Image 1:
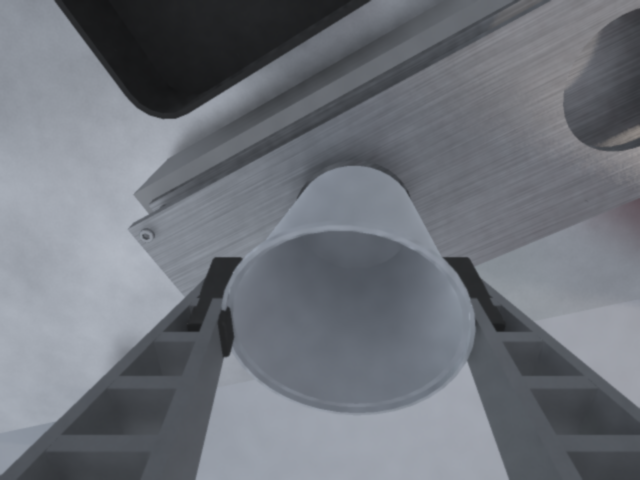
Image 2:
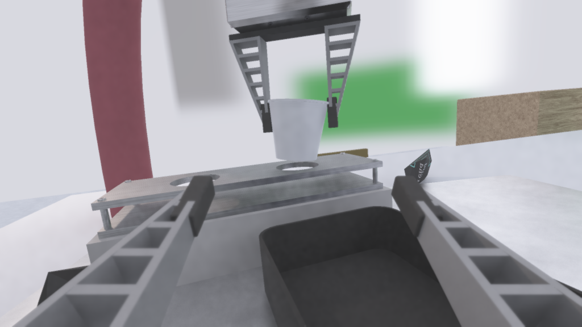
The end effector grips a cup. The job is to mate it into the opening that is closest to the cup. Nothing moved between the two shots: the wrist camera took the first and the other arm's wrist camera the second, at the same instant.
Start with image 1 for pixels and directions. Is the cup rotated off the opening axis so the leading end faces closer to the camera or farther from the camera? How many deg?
closer, 2 degrees
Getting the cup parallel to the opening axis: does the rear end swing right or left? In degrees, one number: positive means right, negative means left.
7
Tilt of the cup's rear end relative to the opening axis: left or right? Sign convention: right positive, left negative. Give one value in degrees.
-7
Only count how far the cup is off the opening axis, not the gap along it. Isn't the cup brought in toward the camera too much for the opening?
Yes
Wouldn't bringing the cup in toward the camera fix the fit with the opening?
No
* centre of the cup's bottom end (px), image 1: (354, 221)
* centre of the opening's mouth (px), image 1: (353, 217)
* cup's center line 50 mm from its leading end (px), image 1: (346, 312)
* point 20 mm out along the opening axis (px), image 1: (356, 243)
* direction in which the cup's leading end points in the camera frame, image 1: [0.11, -0.52, 0.84]
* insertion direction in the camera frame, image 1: [0.00, -0.48, 0.88]
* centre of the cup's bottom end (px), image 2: (296, 158)
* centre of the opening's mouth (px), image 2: (297, 165)
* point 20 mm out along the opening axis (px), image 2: (295, 147)
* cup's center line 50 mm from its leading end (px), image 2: (298, 110)
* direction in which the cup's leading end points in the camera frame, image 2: [-0.04, 0.99, 0.15]
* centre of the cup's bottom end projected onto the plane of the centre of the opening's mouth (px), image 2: (296, 166)
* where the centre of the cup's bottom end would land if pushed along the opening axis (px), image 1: (352, 211)
